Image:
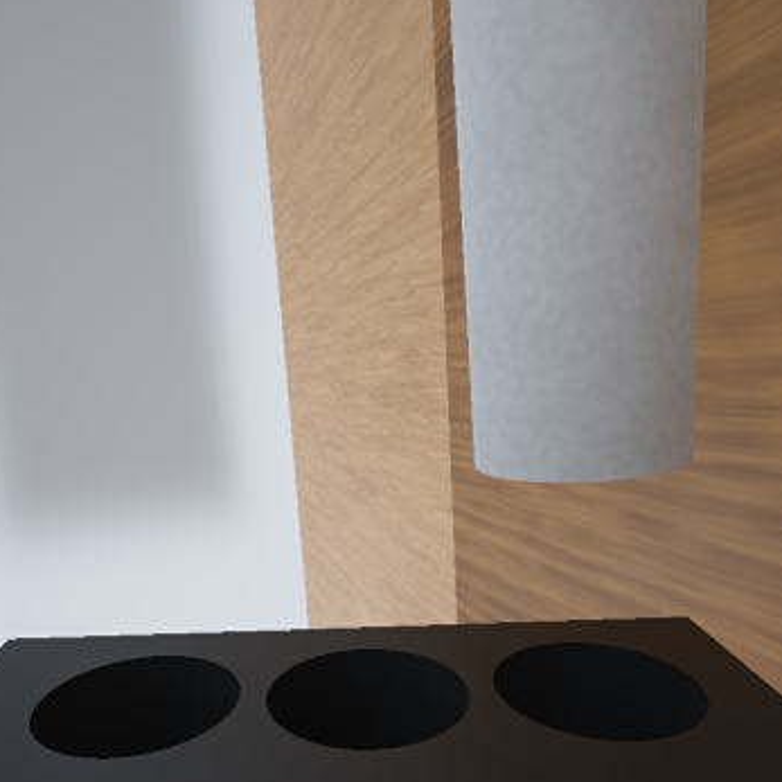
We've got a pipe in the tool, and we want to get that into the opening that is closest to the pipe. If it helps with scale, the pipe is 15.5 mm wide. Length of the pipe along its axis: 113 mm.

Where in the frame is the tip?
[579, 458]

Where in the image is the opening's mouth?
[596, 685]

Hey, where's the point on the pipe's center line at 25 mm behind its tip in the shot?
[574, 86]

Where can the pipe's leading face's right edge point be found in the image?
[692, 455]

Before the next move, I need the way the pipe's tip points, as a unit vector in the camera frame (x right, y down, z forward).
[0.10, 0.96, 0.27]

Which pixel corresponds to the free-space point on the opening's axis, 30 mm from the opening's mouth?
[623, 289]

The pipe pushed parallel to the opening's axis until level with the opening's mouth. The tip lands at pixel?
[567, 675]

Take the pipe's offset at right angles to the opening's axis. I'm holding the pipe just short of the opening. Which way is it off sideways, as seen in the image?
Left.

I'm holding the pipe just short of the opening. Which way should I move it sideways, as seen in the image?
Right.

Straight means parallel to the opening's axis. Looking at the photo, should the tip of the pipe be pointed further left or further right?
It should be pointed further left.
